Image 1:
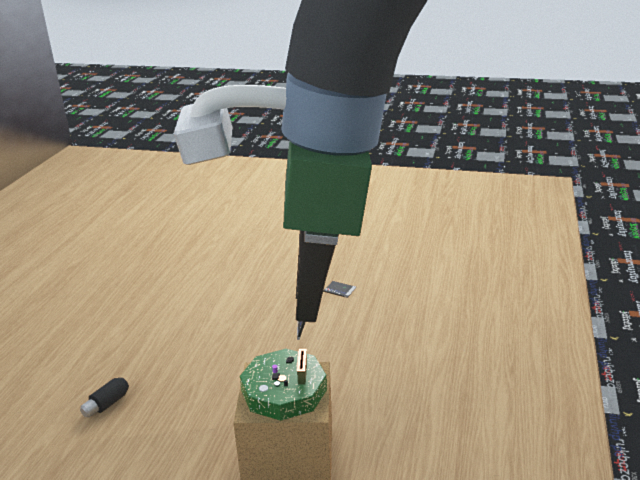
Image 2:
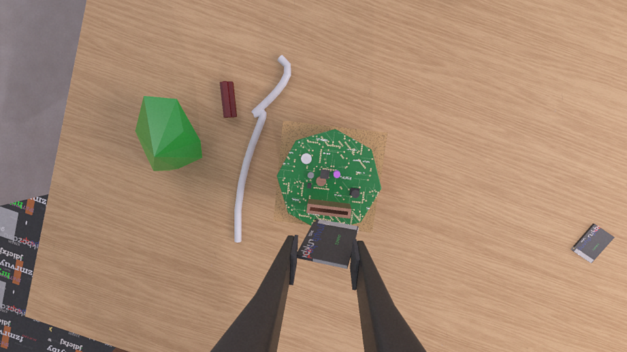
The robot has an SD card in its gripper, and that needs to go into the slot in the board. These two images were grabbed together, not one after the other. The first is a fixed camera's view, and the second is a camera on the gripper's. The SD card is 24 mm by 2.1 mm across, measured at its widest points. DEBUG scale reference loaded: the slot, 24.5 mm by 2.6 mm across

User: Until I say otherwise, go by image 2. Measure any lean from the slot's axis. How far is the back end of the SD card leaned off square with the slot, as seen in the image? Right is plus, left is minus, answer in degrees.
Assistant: -15.1°
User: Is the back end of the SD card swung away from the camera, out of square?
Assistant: Yes
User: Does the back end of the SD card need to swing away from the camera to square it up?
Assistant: No
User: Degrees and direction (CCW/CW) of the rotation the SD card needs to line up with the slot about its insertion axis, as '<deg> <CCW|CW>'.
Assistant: 3.0 CW
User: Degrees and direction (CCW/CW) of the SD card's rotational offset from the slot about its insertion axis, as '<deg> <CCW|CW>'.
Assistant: 3.0 CCW
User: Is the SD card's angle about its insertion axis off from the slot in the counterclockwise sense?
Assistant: Yes.
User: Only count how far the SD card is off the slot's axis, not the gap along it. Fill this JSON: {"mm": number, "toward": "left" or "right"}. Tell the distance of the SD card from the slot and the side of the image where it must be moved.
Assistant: {"mm": 3.8, "toward": "left"}
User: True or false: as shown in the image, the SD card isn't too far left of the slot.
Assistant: True
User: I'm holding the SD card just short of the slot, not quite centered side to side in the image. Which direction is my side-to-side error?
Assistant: Rightward.
